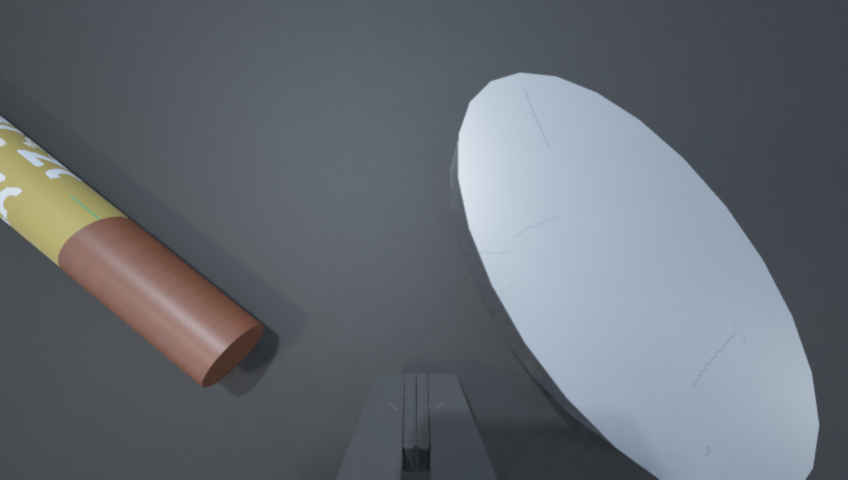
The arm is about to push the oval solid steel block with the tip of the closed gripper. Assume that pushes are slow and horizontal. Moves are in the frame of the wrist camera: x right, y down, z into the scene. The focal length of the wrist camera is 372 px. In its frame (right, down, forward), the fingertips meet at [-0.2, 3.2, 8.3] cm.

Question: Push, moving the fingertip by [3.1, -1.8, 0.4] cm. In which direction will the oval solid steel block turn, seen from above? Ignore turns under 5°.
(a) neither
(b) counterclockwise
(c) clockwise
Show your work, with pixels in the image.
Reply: The push goes from [416, 384] to [551, 302].
In the image, it goes mostly right.
The center of mass is at [603, 275]. Projected to the push's height, it's at [594, 277].
The push's line passes through the center of mass.
Pushing right, through the center of mass, slides it with almost no turn.
Answer: a

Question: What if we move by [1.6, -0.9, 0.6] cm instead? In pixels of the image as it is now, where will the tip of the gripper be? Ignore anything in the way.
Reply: [484, 338]
